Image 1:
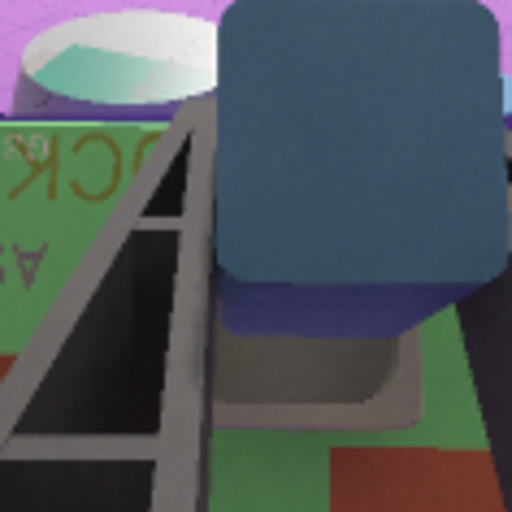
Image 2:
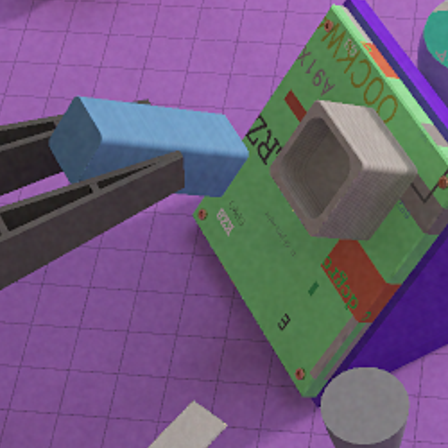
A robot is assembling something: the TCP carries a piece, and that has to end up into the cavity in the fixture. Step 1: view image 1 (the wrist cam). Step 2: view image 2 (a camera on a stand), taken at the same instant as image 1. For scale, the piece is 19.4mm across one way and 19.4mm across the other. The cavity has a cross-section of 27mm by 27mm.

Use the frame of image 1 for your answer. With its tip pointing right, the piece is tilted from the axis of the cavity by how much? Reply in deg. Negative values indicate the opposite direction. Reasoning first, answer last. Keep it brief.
Tip at (315, 238)
50 mm back along its center line: (355, 147)
If it were straight, that would be at (352, 143)
The difference has a component of 3.4 px right
At about 14.3 px/mm, that's 3.4 / 14.3 = 0.2 mm
Its back end leans asin(0.2 / 50) = 0° that way
Answer: 0
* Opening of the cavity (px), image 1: (291, 292)
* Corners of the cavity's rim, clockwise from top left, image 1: (187, 185), (395, 187), (400, 404), (183, 403)
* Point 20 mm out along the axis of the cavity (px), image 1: (298, 275)
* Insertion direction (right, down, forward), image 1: [-0.01, 0.32, 0.95]
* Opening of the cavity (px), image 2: (314, 168)
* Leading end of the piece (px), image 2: (221, 155)
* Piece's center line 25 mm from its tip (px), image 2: (156, 149)
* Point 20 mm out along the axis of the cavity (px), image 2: (268, 162)
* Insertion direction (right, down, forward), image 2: [0.71, 0.08, 0.70]
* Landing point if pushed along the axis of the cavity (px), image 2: (317, 166)
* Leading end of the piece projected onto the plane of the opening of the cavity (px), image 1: (299, 281)
